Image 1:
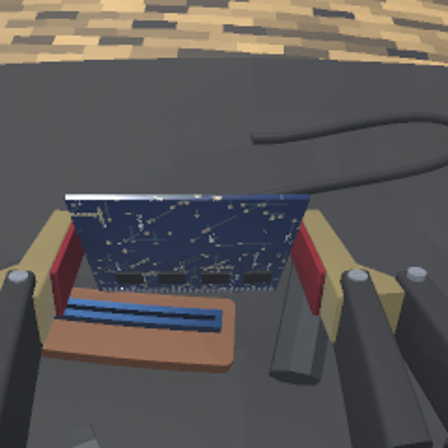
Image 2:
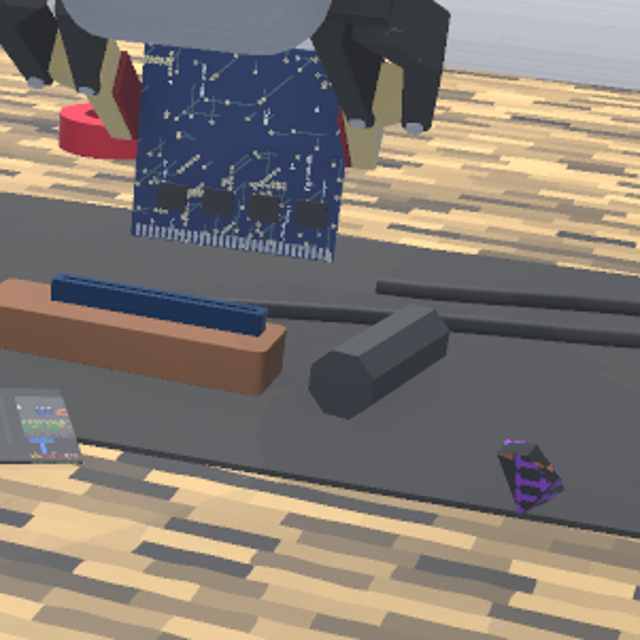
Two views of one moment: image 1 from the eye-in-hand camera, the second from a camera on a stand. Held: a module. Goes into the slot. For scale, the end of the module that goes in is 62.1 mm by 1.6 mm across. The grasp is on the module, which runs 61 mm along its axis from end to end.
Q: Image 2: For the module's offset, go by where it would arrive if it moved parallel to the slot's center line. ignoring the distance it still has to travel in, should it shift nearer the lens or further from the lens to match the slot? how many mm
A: further from the lens, 1.8 mm
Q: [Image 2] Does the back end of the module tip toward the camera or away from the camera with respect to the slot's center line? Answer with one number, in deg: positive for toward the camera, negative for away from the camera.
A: 0
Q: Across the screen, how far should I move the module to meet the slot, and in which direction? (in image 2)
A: 20.6 mm to the left
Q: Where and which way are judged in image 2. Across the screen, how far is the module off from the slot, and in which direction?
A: 20.6 mm to the right
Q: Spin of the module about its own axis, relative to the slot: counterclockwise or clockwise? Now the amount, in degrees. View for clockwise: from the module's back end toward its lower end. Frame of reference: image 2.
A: counterclockwise, 4 degrees
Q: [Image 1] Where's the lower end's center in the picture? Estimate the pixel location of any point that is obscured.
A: (187,290)
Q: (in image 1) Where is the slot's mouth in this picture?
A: (133,312)
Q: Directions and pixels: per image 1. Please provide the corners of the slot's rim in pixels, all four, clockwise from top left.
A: (55,302), (214,315), (214,320), (54,307)
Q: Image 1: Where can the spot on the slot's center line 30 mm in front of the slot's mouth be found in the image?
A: (125,282)
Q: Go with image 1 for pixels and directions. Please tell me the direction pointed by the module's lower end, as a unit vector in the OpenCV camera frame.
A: [0.01, 0.58, 0.81]
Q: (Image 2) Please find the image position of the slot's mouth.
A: (158,293)
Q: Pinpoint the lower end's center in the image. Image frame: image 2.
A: (230,248)
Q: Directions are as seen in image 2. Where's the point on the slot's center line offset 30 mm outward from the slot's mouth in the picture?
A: (166,198)
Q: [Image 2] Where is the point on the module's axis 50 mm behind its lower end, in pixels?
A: (246,82)
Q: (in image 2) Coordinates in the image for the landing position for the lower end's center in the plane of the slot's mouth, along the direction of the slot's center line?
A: (225,300)
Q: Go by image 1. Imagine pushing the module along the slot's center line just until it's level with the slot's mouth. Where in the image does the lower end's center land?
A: (187,306)
